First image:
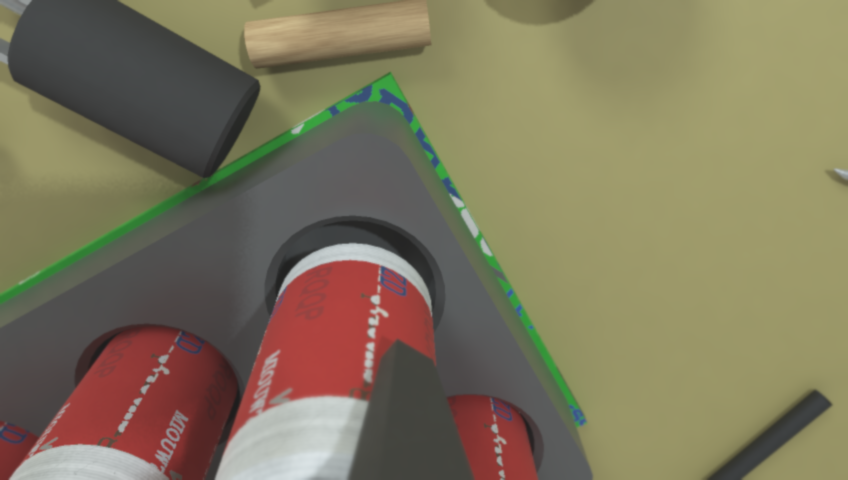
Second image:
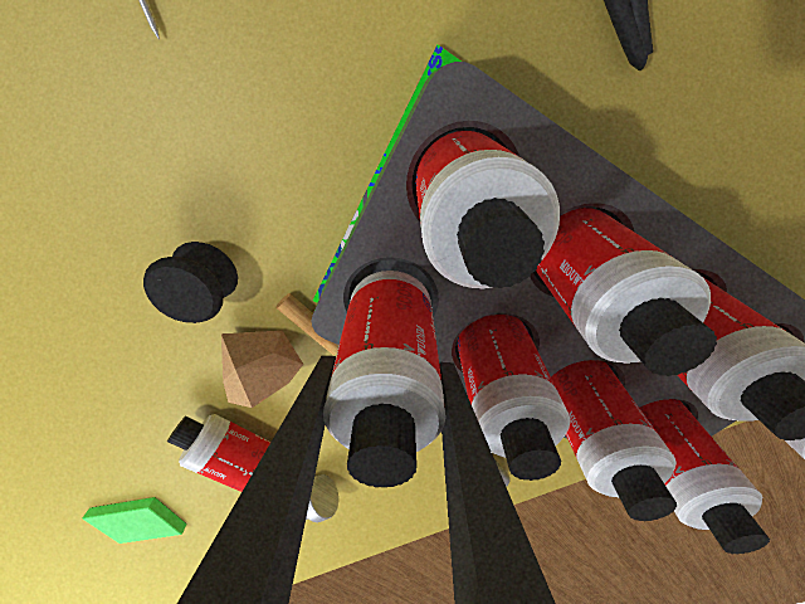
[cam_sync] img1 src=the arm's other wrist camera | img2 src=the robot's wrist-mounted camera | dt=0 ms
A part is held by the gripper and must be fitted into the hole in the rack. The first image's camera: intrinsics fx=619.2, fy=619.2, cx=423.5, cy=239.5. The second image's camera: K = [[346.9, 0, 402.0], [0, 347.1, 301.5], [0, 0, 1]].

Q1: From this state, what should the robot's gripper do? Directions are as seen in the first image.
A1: It's lined up and straight, so push it straight in.
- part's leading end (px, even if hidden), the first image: x=355, y=306
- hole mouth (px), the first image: x=355, y=298
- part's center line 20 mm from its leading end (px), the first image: x=348, y=364
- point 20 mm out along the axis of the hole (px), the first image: x=347, y=353
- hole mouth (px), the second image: x=391, y=301
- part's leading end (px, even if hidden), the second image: x=390, y=304
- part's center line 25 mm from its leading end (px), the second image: x=388, y=342
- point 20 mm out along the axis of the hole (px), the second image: x=389, y=329
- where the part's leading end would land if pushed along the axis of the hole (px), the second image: x=391, y=300
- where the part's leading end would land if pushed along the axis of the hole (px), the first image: x=356, y=299
